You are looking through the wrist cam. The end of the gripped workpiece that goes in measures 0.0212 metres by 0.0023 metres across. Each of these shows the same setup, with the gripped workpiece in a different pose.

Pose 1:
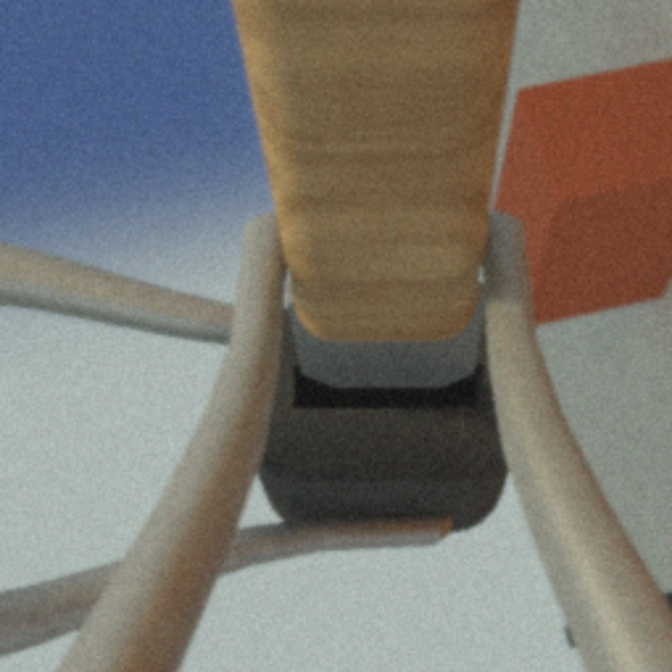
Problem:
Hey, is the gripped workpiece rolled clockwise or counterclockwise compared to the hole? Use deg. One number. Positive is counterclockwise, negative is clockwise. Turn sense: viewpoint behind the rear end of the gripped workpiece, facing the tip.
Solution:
0

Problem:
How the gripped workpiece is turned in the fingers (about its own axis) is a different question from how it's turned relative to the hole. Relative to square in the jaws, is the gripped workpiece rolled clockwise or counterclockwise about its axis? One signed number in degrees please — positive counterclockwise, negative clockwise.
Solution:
0
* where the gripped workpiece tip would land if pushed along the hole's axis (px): x=388, y=386

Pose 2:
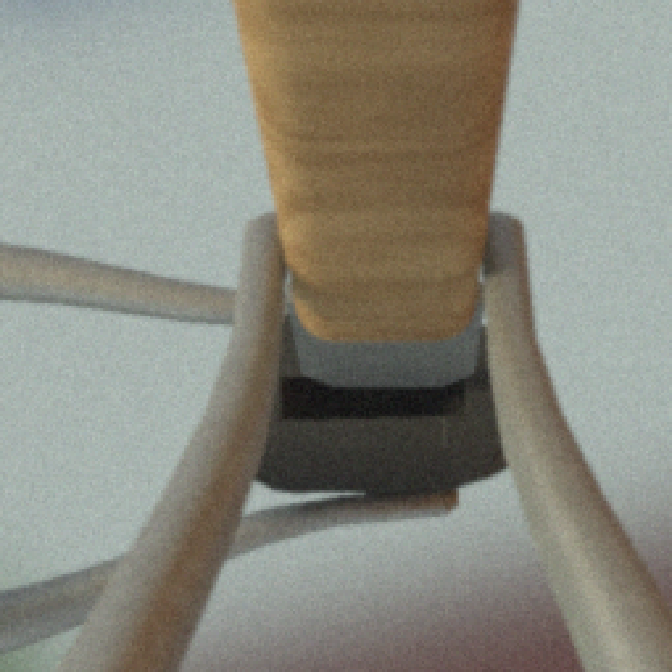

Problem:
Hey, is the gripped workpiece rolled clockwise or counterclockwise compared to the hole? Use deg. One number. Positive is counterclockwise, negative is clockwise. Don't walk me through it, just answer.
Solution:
0

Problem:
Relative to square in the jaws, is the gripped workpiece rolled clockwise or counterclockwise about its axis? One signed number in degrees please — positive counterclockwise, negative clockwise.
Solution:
0
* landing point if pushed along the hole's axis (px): x=393, y=383

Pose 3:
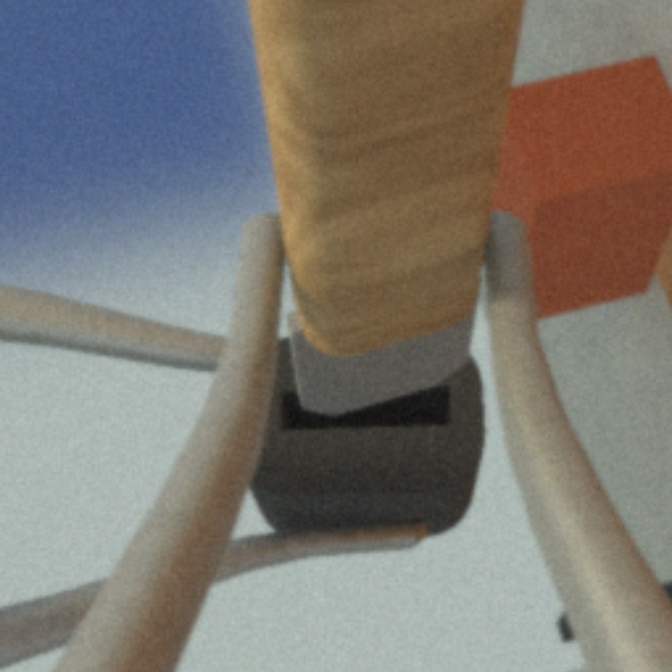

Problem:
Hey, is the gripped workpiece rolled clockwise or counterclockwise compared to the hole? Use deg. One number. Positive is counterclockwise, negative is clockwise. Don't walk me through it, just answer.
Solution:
15

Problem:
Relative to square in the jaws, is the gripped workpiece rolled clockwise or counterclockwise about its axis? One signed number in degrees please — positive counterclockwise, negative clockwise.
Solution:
17
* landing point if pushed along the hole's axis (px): x=385, y=442

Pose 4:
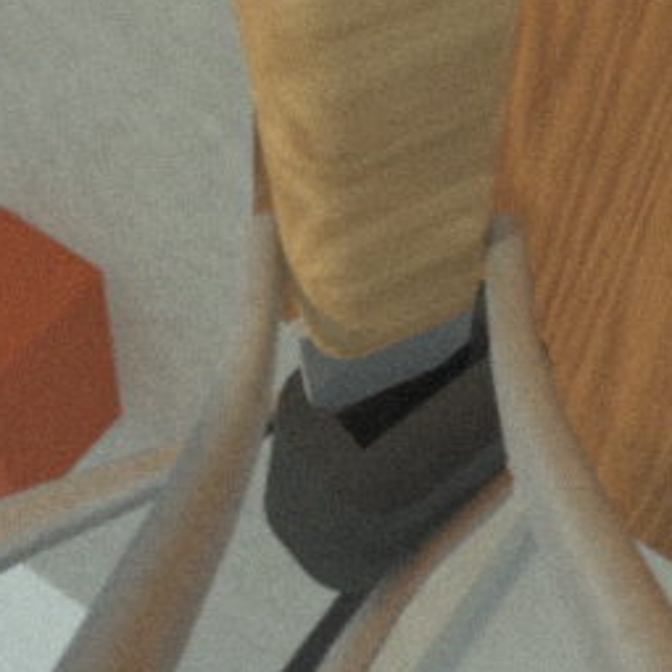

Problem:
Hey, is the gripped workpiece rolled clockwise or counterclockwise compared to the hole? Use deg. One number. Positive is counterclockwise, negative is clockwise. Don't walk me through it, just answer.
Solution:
-16

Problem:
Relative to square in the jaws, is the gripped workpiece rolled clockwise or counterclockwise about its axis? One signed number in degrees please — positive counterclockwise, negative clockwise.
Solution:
24
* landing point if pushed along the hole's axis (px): x=386, y=390

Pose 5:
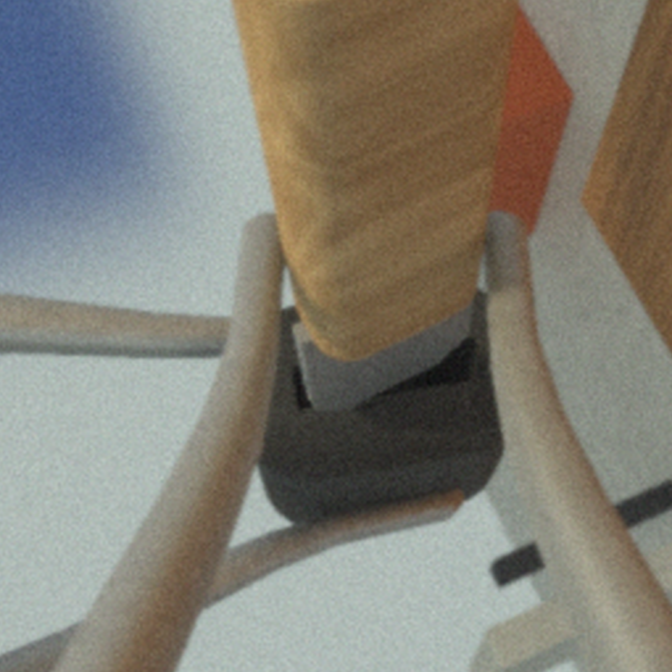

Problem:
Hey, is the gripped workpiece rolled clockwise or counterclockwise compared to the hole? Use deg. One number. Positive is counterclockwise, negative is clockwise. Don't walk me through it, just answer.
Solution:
17

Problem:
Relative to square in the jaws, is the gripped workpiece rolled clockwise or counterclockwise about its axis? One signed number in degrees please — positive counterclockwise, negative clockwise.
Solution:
27
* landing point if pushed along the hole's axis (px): x=388, y=386

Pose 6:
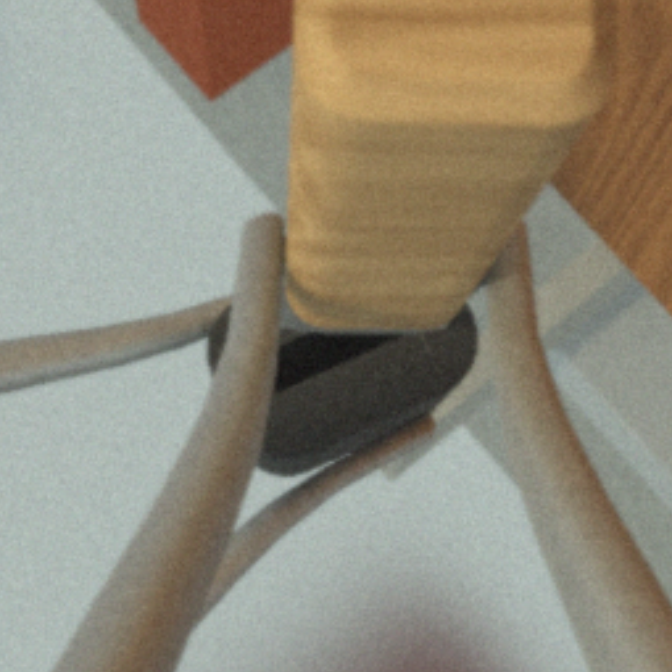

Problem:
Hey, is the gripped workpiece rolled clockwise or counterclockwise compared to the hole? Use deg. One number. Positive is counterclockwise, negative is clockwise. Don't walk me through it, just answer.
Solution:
-25

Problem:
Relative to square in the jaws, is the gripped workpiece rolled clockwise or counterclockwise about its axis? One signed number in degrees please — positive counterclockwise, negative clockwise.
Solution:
0
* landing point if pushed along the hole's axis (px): x=351, y=343

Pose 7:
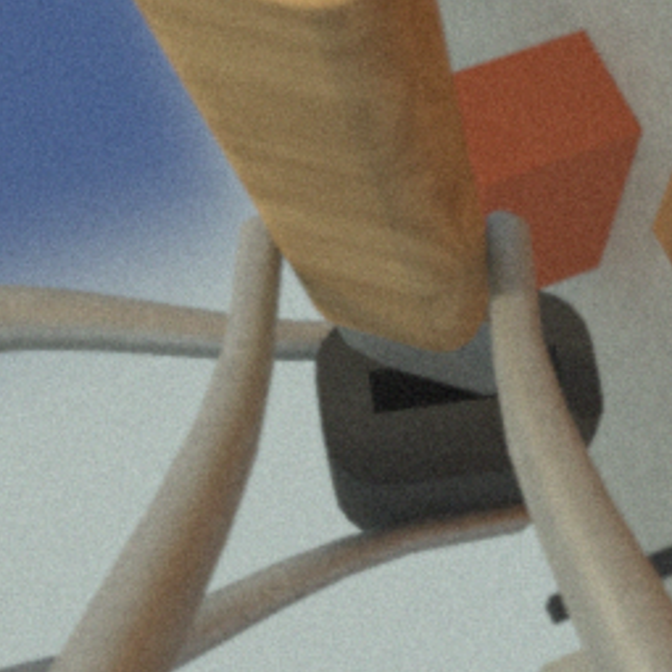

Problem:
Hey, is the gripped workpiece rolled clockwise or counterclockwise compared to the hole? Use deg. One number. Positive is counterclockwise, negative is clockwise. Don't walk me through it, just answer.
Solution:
-27

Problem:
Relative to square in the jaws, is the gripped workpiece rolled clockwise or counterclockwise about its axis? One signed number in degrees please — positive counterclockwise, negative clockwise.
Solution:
-19
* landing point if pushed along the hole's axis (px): x=436, y=377

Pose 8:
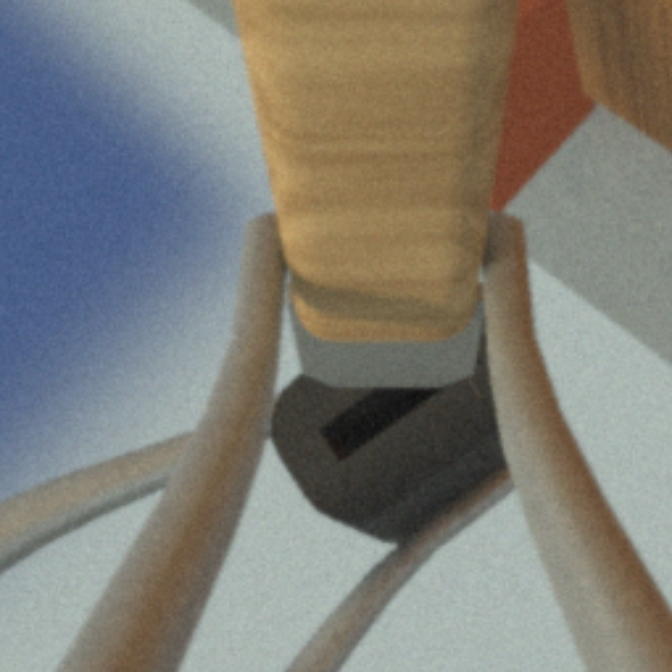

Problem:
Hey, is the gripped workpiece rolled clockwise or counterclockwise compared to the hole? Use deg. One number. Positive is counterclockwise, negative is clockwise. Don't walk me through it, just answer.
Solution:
-33

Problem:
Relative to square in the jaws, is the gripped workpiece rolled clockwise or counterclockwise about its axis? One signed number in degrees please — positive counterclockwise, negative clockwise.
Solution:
0
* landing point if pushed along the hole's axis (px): x=415, y=409
